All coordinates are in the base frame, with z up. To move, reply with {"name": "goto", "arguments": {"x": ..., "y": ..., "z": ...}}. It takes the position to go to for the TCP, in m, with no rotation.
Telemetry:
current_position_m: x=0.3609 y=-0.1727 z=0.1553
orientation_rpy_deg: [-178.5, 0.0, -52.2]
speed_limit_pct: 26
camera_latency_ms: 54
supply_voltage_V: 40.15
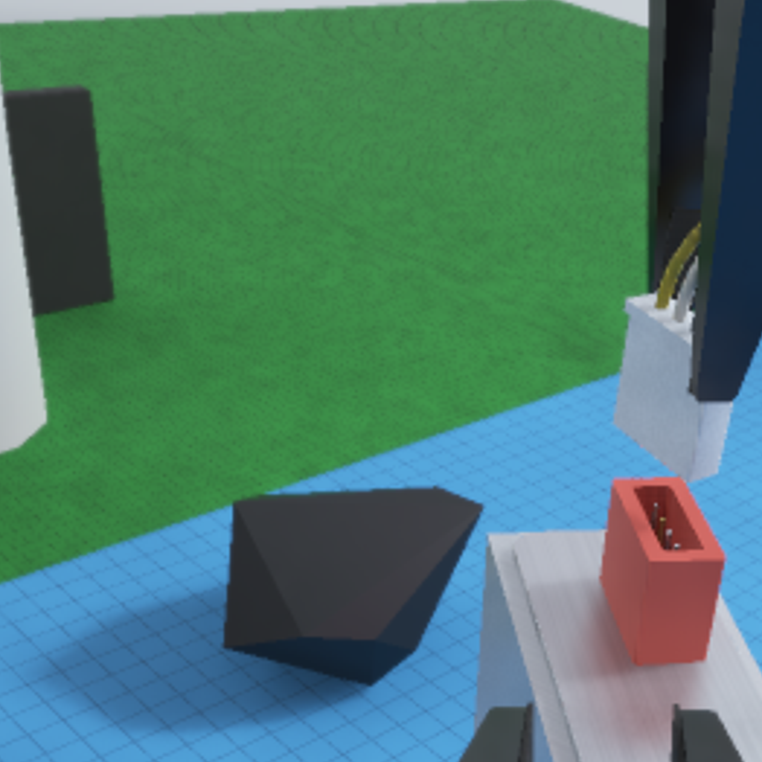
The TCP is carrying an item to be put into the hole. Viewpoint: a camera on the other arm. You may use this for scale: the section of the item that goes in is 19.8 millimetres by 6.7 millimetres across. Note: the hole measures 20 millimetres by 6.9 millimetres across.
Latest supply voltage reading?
40.15 V
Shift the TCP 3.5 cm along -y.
{"name": "goto", "arguments": {"x": 0.3609, "y": -0.2077, "z": 0.1553}}
